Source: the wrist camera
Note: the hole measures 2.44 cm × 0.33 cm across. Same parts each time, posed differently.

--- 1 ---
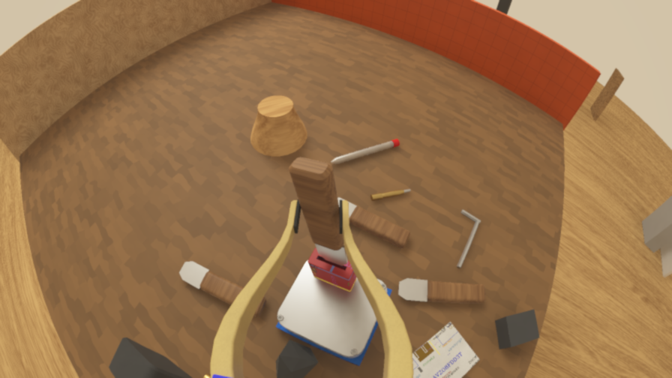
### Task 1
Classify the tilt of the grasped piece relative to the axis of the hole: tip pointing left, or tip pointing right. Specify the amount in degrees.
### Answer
1 degree right
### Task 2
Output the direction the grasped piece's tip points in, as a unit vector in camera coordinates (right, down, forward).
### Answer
[0.10, 0.68, 0.72]

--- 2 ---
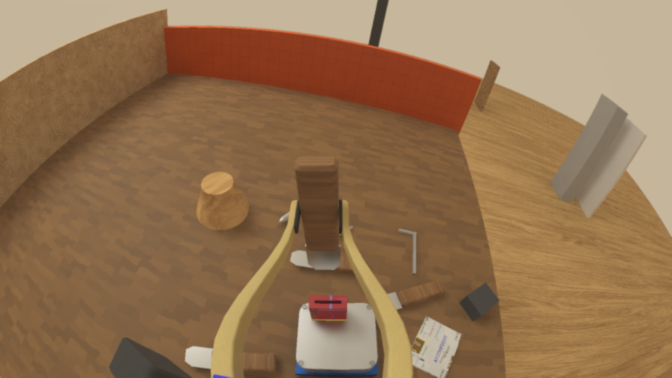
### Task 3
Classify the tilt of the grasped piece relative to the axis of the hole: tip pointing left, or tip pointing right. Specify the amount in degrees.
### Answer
0 degrees
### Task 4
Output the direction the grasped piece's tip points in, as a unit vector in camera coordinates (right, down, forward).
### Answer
[0.00, 0.75, 0.66]

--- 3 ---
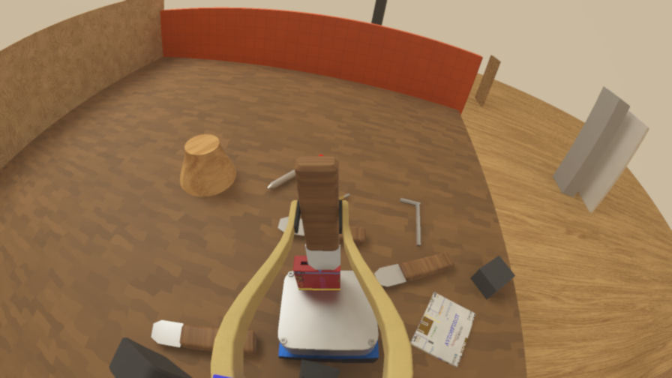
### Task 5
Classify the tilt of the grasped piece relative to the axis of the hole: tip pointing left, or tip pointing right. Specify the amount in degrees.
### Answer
0 degrees
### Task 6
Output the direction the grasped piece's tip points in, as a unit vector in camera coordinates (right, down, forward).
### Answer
[0.00, 0.75, 0.66]

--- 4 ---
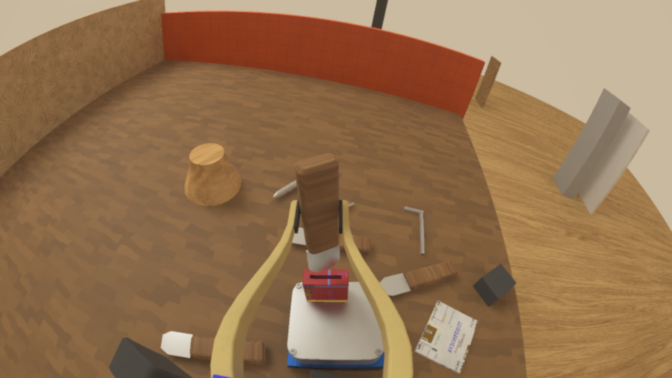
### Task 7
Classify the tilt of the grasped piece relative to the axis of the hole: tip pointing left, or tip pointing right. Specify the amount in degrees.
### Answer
0 degrees
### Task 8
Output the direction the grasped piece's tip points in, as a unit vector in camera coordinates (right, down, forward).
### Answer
[0.00, 0.75, 0.66]

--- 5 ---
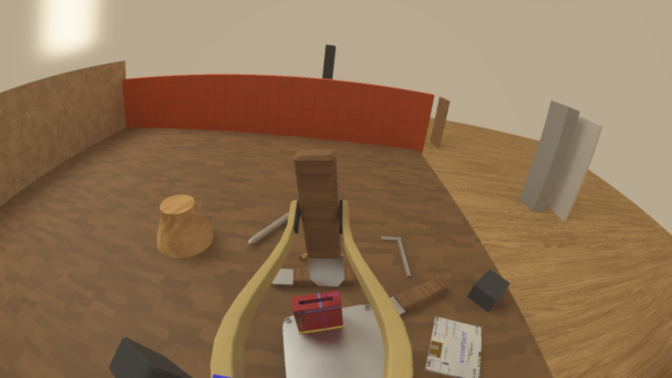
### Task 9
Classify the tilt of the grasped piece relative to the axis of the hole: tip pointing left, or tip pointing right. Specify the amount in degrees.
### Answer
0 degrees
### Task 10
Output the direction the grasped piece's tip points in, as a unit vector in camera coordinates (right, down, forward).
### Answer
[0.04, 0.88, 0.48]

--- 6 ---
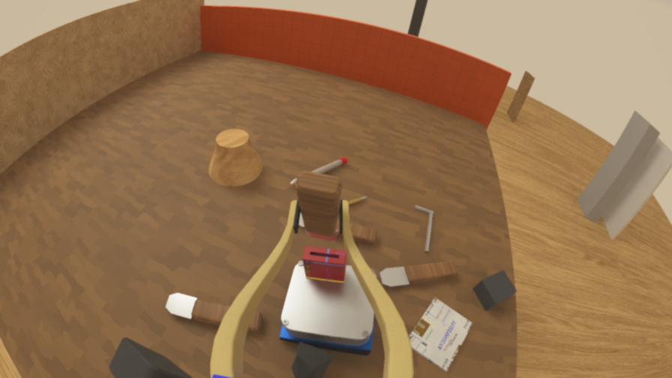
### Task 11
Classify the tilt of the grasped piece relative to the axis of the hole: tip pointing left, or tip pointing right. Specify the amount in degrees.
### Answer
1 degree left
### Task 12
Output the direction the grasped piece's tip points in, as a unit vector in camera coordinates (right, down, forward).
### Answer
[-0.05, 0.44, 0.90]

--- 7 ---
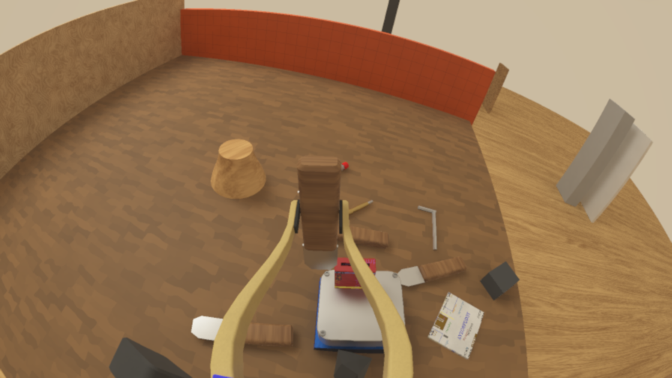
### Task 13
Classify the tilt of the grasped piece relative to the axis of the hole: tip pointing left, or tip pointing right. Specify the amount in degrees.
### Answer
1 degree left
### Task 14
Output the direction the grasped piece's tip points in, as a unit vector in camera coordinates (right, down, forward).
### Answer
[-0.04, 0.75, 0.66]

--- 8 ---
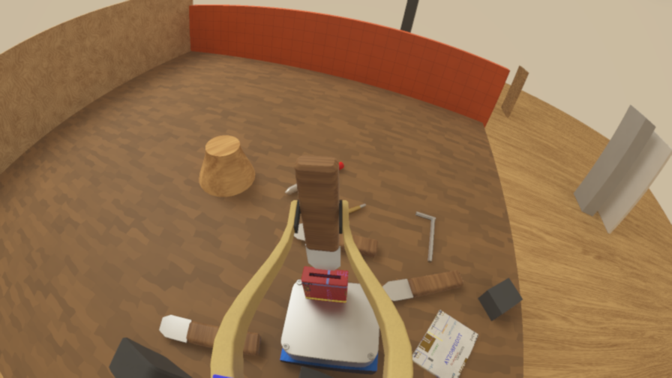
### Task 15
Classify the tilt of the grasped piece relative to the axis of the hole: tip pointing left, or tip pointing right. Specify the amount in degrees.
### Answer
0 degrees
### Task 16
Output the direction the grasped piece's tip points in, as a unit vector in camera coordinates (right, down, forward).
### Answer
[0.00, 0.75, 0.66]
